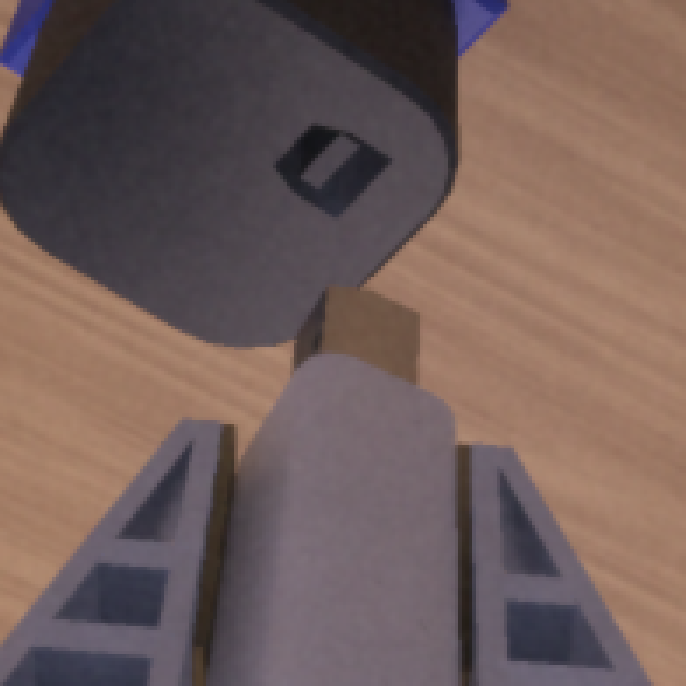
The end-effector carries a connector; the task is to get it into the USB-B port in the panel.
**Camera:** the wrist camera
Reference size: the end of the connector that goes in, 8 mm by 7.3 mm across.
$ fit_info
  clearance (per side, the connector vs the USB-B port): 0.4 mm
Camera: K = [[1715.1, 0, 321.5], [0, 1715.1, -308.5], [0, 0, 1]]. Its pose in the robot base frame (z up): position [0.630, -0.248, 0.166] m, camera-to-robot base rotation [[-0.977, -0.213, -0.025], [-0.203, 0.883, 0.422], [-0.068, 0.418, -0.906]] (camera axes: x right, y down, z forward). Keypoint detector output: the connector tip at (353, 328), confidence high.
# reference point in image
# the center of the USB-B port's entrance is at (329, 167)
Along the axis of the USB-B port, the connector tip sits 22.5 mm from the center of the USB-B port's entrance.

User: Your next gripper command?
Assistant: Tilt the connector's tail end 6° away from the camera, pivoting on its tip. Roll it 10° clockwise, as seen from its tail end. Shift the connector 0.0031 m left and 0.0037 m away from the camera. Then guide it straight in.
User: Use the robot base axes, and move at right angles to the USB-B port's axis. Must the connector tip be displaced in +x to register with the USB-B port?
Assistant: yes
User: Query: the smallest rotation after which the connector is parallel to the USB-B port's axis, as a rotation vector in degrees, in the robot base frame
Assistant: [-6, -1, 0]
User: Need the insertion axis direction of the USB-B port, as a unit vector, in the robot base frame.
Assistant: [0.00, 0.00, -1.00]
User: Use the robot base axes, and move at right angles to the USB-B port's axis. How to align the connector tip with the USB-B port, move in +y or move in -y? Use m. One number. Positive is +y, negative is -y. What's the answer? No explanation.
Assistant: 0.0041
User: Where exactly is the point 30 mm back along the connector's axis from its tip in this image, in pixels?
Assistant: (331, 660)
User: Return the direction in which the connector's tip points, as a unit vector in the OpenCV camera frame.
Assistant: [0.06, -0.32, 0.94]
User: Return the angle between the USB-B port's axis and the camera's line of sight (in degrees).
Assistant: 40°
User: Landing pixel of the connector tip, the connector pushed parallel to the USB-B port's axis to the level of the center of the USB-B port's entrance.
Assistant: (366, 138)
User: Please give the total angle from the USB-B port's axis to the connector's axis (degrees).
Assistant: 6°
